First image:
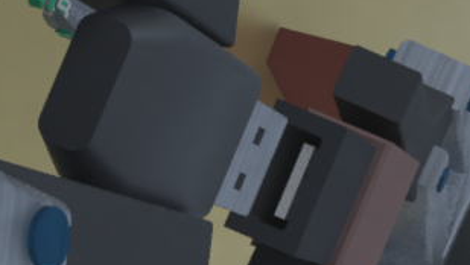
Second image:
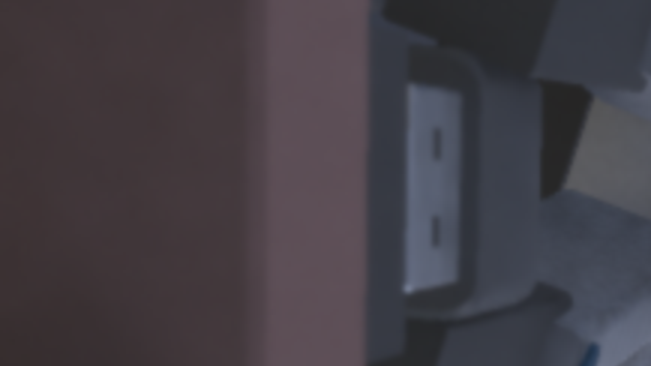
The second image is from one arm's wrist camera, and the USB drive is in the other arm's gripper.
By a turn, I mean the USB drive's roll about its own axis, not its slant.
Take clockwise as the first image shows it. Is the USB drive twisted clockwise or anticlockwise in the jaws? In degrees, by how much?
Clockwise, 16 degrees
